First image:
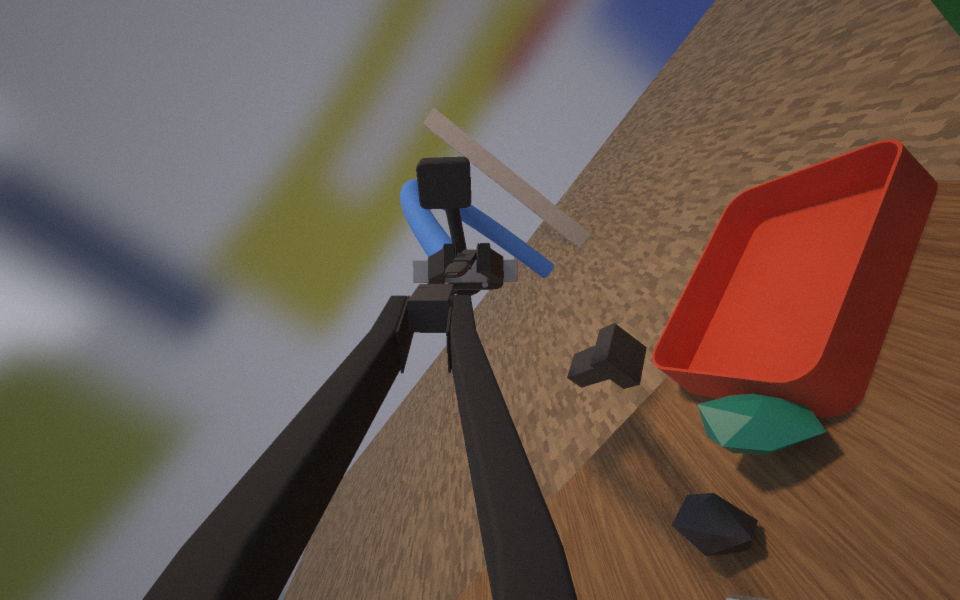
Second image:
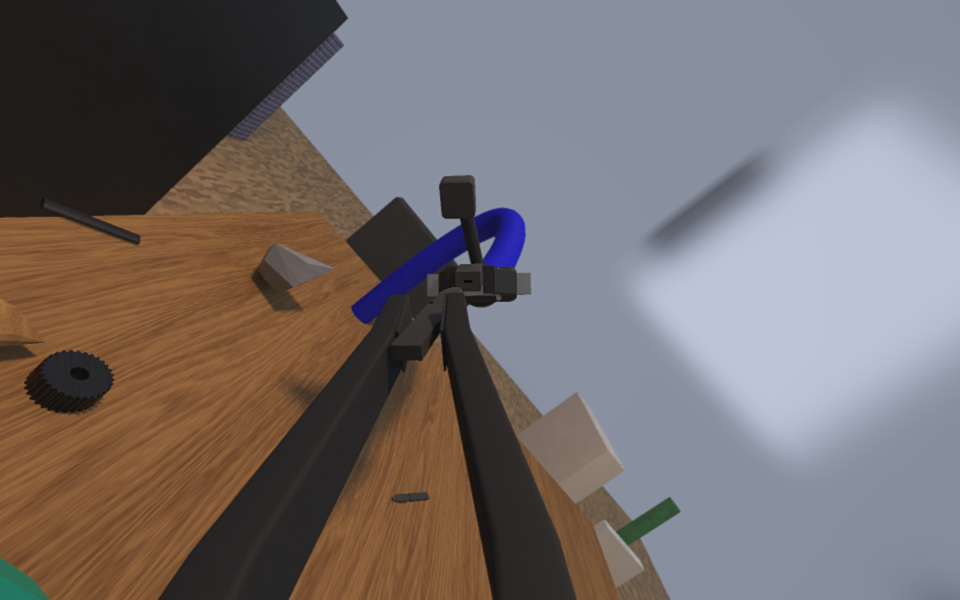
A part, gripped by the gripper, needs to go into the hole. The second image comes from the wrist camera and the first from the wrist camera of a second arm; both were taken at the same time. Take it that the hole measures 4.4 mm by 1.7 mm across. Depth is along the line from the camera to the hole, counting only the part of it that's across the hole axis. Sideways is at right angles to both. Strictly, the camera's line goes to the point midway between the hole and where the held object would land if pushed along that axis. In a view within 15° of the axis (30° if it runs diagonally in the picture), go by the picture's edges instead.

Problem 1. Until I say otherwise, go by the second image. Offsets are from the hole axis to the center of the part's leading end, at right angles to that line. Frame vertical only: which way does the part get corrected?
Toward the bottom
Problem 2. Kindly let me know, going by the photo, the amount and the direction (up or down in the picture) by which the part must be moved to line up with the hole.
Down, 2.5 mm
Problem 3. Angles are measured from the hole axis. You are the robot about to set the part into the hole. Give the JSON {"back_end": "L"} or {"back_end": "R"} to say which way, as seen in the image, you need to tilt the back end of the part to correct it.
{"back_end": "R"}
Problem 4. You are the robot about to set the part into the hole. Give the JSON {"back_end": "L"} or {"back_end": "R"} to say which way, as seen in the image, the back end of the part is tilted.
{"back_end": "L"}
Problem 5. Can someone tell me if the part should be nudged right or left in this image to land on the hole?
It should be nudged right.
